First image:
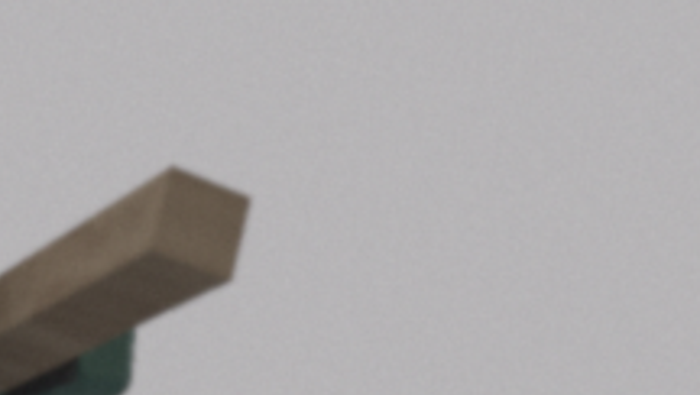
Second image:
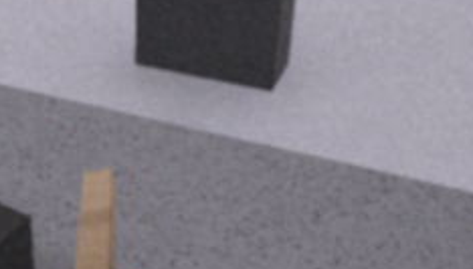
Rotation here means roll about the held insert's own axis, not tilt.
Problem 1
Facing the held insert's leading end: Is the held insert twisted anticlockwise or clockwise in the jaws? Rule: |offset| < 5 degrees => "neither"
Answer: clockwise

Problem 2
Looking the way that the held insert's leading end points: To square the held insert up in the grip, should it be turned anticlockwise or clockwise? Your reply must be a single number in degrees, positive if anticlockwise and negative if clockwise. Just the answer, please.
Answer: -11

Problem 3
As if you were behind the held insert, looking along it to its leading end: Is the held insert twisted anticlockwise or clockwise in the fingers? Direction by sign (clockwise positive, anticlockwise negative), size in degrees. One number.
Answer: -11
